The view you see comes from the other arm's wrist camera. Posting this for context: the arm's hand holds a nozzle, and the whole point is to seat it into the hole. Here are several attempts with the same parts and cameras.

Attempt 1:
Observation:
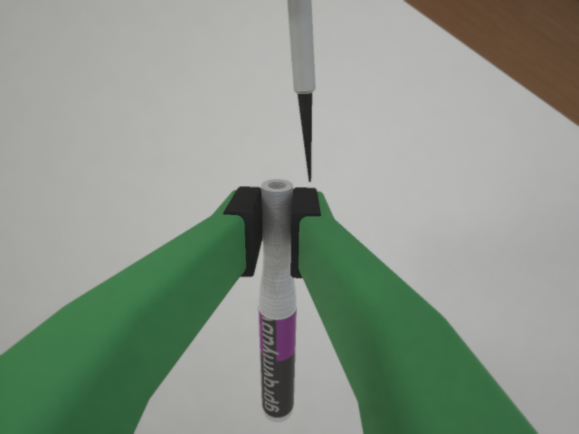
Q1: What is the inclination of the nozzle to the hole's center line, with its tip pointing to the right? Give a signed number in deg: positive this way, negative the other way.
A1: 5
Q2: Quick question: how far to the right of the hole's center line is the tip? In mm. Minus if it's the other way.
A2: 12.2
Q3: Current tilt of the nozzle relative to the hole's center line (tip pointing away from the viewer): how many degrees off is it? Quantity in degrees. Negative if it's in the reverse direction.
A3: -1
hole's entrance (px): (277, 185)
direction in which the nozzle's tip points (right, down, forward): [0.08, 0.89, 0.46]

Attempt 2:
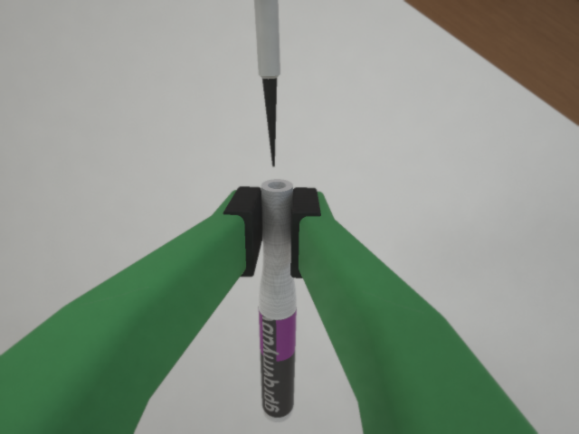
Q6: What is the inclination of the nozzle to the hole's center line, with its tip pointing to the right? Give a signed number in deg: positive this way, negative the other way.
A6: 2
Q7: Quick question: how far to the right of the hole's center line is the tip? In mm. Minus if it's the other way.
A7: -1.3
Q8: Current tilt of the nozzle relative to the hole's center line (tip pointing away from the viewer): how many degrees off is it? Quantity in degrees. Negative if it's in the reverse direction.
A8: 2
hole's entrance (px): (277, 185)
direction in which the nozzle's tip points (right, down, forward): [0.02, 0.86, 0.50]

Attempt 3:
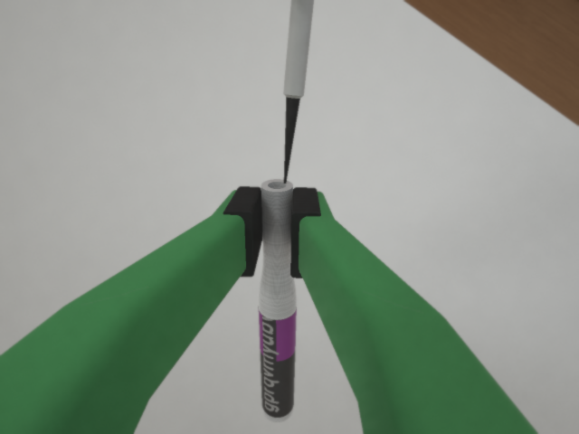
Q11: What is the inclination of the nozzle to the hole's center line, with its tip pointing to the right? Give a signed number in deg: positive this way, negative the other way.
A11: -5
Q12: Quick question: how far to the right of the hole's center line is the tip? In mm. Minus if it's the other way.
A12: 3.0
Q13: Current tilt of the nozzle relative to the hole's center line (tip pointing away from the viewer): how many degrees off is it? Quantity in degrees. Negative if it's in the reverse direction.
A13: -5
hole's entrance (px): (277, 185)
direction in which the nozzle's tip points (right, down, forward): [-0.10, 0.92, 0.39]

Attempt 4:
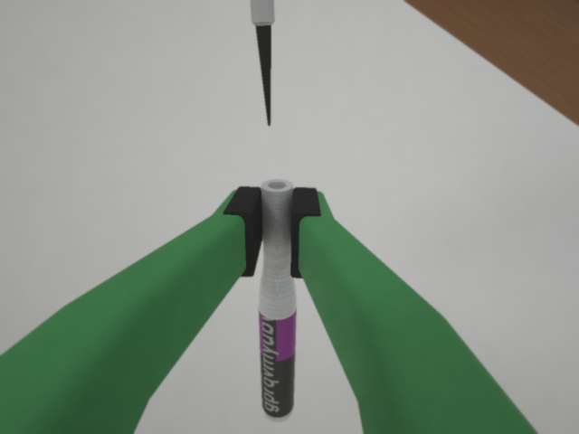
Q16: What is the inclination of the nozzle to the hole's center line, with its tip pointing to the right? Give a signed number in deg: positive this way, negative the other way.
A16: 3
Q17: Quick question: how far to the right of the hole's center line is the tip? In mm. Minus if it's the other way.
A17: -2.7
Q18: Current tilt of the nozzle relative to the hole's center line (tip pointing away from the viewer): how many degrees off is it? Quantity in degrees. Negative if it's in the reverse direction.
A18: 0
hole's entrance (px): (277, 185)
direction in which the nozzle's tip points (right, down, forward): [0.03, 0.88, 0.48]

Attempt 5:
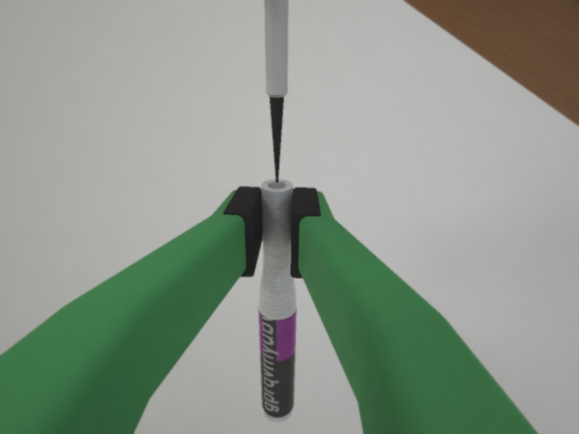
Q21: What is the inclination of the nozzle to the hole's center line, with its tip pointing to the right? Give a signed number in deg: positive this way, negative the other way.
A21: 0
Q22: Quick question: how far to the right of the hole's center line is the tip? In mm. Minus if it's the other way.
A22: 0.0
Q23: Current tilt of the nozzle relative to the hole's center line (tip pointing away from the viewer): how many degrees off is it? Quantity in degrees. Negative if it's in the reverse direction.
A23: 0
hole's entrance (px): (277, 185)
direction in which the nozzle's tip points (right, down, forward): [-0.01, 0.88, 0.48]

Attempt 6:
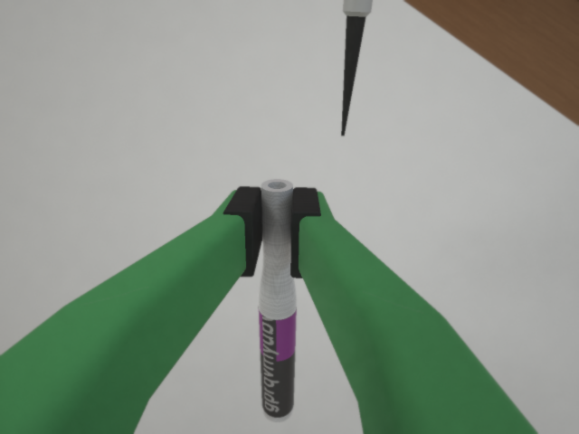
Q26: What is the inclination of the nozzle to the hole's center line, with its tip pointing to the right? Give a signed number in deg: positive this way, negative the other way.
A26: -2
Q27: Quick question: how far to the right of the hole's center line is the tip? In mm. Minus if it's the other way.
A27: 21.2
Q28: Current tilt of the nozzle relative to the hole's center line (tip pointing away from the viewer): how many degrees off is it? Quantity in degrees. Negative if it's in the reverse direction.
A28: 1
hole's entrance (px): (277, 185)
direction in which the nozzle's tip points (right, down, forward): [-0.04, 0.87, 0.50]

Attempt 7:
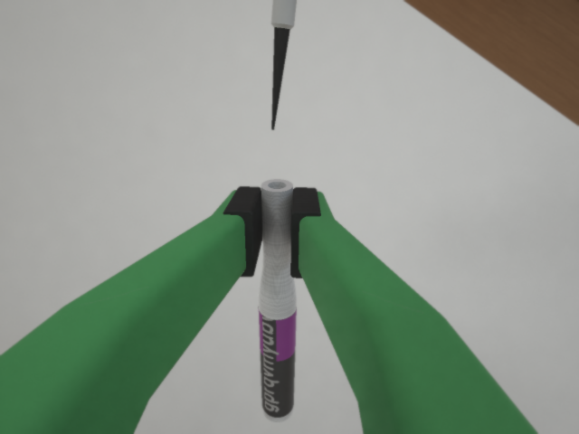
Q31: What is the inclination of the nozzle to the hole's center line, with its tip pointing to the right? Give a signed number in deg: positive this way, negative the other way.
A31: -6
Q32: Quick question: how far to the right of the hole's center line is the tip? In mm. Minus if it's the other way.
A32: -1.4
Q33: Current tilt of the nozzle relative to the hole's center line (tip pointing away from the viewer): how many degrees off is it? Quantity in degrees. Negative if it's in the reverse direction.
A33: -6
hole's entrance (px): (277, 185)
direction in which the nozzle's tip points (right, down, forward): [-0.11, 0.92, 0.38]

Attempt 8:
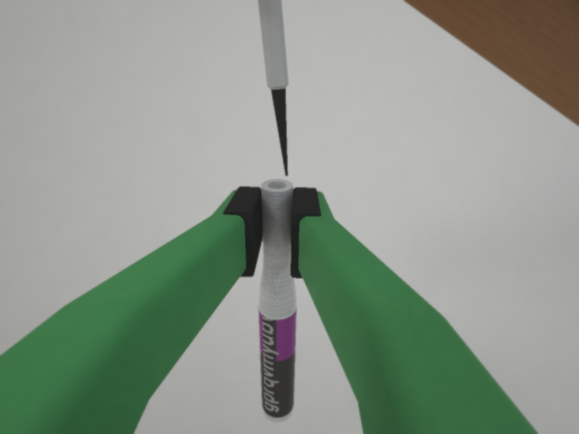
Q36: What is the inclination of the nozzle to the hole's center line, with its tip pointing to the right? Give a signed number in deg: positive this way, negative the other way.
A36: 6
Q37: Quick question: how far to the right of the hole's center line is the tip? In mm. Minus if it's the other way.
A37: 3.6
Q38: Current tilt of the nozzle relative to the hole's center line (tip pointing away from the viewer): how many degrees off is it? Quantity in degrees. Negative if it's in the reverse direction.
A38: -2
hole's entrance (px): (277, 185)
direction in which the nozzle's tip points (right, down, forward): [0.09, 0.89, 0.45]
